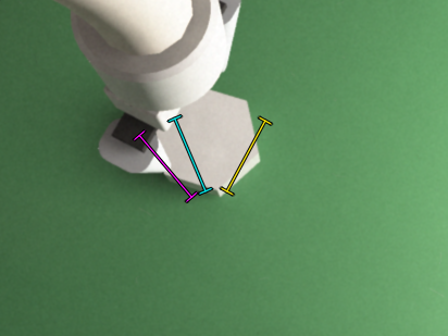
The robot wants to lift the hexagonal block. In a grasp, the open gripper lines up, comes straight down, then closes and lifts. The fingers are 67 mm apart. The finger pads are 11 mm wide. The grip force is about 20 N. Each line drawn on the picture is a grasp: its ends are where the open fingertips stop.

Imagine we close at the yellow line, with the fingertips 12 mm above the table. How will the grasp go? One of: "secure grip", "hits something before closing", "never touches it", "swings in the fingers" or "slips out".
hits something before closing
